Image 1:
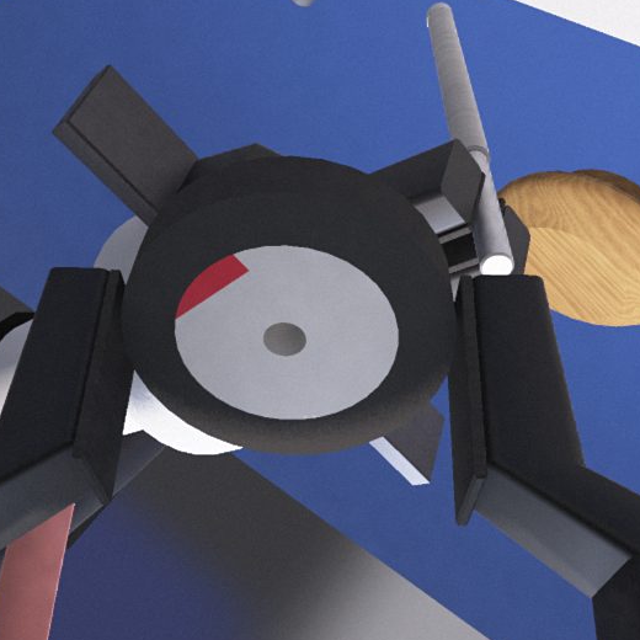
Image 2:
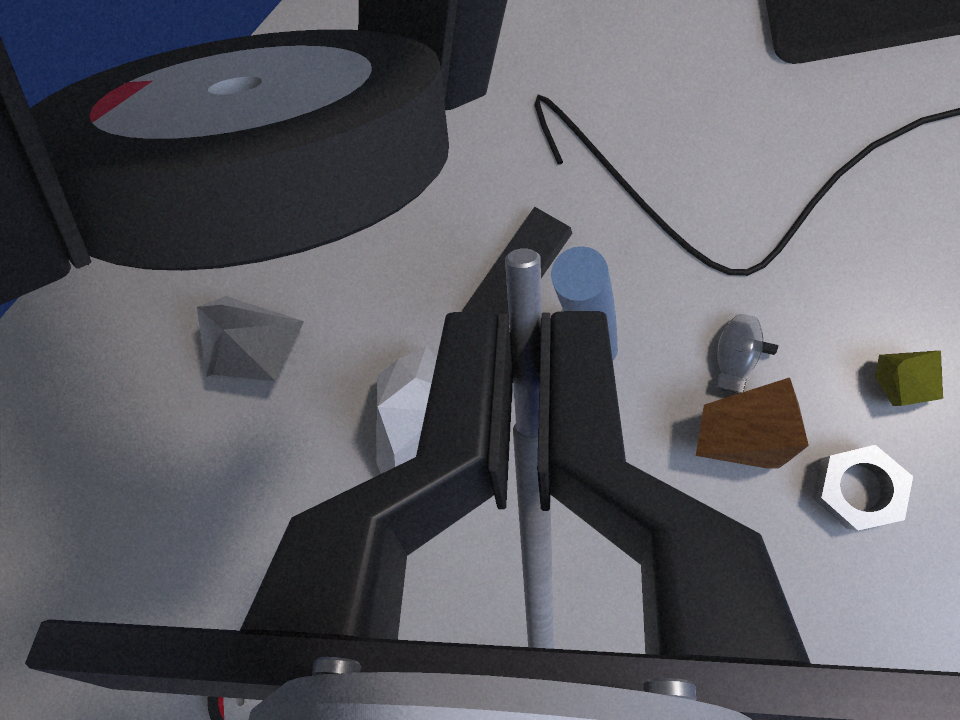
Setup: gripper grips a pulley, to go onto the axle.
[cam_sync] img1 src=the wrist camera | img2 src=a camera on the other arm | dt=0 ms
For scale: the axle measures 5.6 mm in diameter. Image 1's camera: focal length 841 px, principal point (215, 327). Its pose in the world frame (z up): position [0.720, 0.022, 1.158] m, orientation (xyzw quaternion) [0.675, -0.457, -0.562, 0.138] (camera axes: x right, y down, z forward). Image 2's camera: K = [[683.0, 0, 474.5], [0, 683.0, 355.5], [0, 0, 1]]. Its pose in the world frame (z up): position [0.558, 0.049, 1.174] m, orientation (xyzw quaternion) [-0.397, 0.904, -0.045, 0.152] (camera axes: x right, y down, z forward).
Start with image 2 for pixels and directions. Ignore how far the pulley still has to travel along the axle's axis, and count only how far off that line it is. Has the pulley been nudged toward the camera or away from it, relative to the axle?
Toward it
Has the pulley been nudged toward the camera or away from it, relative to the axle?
Toward it
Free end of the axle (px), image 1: (497, 267)
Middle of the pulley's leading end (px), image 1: (289, 295)
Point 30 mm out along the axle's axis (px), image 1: (525, 387)
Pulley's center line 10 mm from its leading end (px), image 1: (284, 339)
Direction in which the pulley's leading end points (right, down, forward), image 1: [0.13, -0.62, 0.77]
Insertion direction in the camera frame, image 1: [0.13, -0.62, 0.77]
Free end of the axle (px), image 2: (522, 256)
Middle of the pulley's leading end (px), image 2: (261, 172)
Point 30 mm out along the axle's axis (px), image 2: (512, 54)
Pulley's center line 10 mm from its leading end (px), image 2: (235, 86)
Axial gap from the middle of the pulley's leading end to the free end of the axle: 24 mm
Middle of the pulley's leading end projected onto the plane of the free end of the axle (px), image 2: (308, 332)
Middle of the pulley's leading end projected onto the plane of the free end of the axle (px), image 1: (298, 210)
